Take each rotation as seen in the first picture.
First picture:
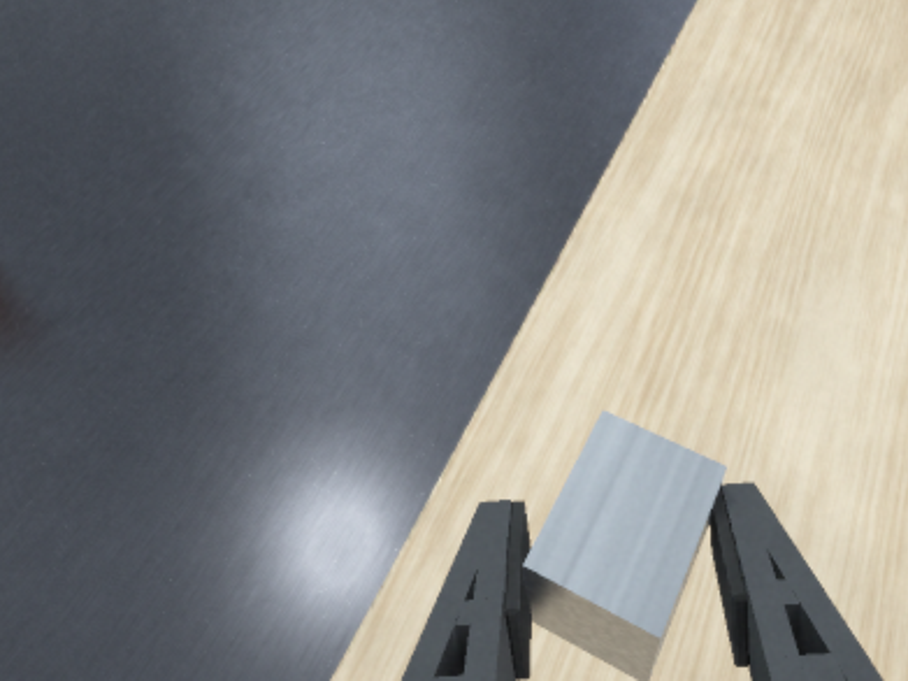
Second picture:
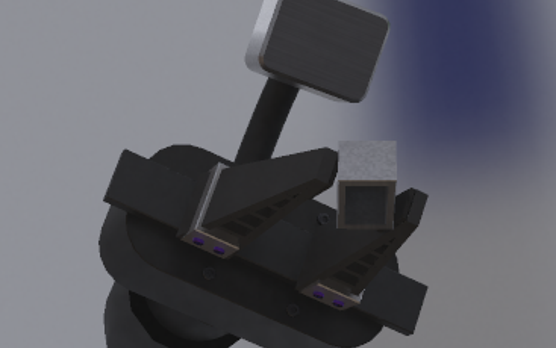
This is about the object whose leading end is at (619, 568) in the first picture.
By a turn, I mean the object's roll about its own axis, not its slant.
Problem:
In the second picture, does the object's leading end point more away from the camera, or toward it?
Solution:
toward
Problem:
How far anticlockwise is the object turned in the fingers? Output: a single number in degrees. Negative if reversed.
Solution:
-29
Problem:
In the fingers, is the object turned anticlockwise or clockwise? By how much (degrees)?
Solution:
clockwise, 29 degrees
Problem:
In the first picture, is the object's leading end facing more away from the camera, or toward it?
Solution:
away
